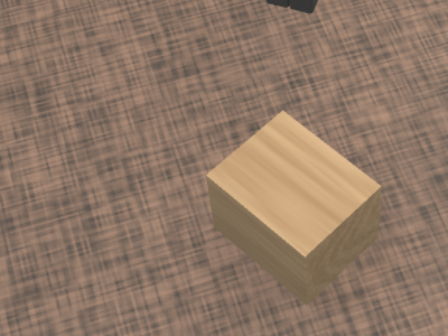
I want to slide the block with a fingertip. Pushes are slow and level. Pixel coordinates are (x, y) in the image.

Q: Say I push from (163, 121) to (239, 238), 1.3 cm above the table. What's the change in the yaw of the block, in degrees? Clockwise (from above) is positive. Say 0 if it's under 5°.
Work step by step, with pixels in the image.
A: In the image, it goes mostly down.
The center of mass is at (294, 207). Projected to the push's height, it's at (295, 213).
The push's line passes left of the center of mass.
Pushing down, left of the center of mass, turns it counterclockwise.
Answer: -38
